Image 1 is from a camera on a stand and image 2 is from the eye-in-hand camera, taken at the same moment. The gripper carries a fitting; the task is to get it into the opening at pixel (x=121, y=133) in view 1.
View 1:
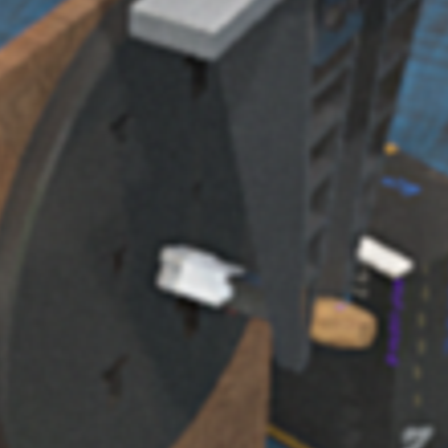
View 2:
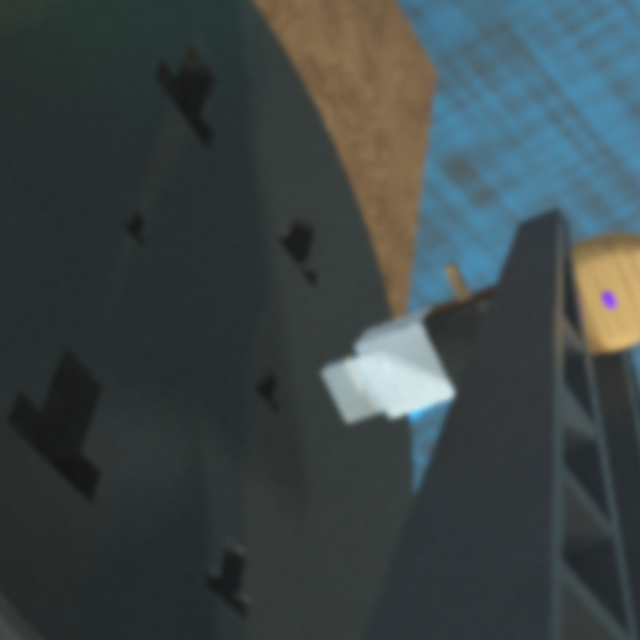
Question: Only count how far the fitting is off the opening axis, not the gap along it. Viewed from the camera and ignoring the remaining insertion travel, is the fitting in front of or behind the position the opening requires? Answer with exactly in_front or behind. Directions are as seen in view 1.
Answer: behind

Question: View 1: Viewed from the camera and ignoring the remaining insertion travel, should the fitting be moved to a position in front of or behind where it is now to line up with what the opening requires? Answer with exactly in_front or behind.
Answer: in_front

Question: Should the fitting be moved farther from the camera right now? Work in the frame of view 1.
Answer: No

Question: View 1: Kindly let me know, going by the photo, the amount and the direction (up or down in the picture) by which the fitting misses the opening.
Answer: Down, 21.6 mm

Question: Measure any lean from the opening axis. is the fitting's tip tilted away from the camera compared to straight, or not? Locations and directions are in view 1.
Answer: no

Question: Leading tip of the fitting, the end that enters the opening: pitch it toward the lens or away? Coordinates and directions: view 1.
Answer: Away

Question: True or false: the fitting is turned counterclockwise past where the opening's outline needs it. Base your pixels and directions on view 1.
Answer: False
